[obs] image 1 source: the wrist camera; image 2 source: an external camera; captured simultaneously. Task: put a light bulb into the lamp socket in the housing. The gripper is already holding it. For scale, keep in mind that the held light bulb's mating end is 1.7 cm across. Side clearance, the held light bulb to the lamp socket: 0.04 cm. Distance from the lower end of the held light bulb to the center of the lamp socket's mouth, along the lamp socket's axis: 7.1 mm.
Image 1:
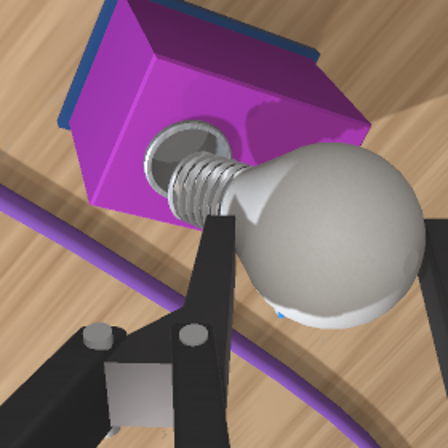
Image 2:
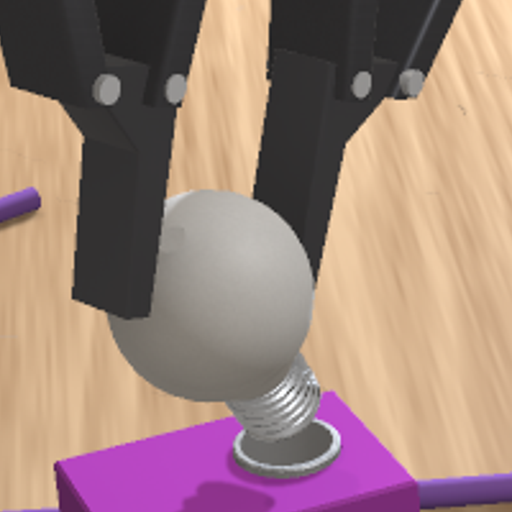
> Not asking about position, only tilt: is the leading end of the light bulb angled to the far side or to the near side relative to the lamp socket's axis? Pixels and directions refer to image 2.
Far side

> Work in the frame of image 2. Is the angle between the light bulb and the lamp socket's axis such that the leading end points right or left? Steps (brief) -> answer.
Leading end at [280, 404]
50 mm back along its center line: [185, 261]
If it were straight, that would be at [265, 155]
The difference has a component of 84.4 px left
At about 5.77 px/mm, that's 84.4 / 5.77 = 14.6 mm
Its back end leans asin(14.6 / 50) = 17° that way, so its leading end points right
Answer: Right

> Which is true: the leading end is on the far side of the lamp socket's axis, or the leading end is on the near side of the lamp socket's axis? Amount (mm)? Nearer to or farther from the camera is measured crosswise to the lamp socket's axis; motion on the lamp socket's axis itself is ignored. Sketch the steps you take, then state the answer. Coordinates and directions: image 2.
Image 2: leading end at [280, 404], lamp socket at [286, 441]
Image 1: leading end at [192, 185], lamp socket at [189, 163]
Let g be the gap along the axis, d the offset away from image 2's camera, and s the offset to the right in image 2
s ≈ -0.7 mm
In image 2 it looks 7.0 mm out along the axis: 0.86 g + 0.51 d = 7.0
In image 1 it looks -1.4 mm across the axis (right is positive): -0.91 d - 0.41 s = -1.4
Solving: g = 7.0 mm, d = 1.9 mm
Answer: 1.9 mm to the far side

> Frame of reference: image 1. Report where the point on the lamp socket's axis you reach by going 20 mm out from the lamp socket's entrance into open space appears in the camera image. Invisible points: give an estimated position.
[210, 208]

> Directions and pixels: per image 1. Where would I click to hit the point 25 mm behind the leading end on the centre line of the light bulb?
[278, 216]

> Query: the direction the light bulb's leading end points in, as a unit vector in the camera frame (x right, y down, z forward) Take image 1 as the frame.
[-0.76, -0.22, 0.62]

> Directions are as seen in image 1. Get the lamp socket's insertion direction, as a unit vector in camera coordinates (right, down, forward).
[-0.29, -0.46, 0.84]

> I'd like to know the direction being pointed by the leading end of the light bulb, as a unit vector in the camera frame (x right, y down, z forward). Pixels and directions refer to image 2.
[0.38, 0.37, 0.85]

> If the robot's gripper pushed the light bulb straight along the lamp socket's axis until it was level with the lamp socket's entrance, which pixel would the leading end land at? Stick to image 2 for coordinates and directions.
[282, 437]

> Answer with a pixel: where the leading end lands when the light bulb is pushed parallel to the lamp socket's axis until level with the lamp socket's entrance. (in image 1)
[185, 170]

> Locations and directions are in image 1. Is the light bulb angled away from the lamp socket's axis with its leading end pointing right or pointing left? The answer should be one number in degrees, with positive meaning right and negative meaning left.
-33

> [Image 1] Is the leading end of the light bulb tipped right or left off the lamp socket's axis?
Left
